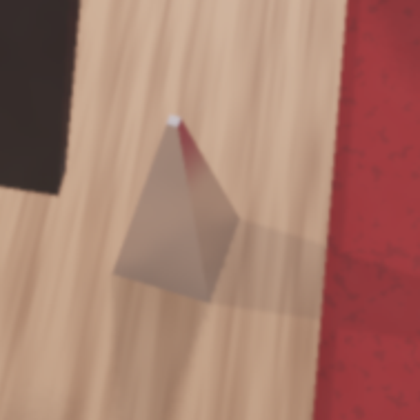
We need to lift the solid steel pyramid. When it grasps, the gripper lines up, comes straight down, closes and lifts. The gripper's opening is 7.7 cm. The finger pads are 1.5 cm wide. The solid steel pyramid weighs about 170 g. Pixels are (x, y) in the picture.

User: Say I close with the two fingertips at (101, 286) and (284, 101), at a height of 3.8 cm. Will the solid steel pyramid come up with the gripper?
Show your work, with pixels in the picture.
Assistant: Way in: clear.
The fingers overlap it by 2.6 cm from their tips.
Width at the pads: 1.5 cm
Once gripped, the pads press on it about 20° from head-on.
Weight: about 170 g
Center of mass: (176, 215), 0.4 cm horizontally from the middle of where it's gripped
The pads can hold that.
Answer: Yes
